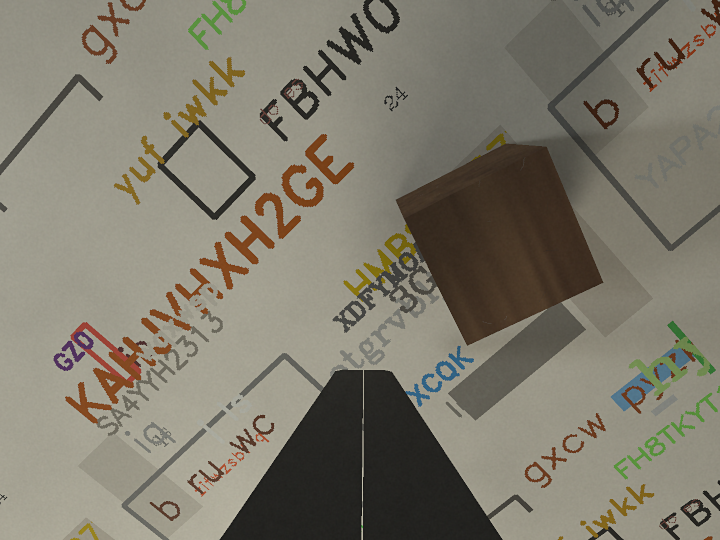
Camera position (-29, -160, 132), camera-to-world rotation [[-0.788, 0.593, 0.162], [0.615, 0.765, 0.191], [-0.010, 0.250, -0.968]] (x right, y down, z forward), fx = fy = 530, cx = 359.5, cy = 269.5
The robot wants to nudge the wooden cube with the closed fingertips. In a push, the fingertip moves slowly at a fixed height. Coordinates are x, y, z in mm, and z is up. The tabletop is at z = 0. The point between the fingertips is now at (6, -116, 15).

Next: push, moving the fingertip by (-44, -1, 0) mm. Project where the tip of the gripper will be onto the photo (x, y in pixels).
(515, 264)

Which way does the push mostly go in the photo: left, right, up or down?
right

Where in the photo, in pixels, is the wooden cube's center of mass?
(488, 236)

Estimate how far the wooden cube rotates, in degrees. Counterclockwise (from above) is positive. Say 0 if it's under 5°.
47
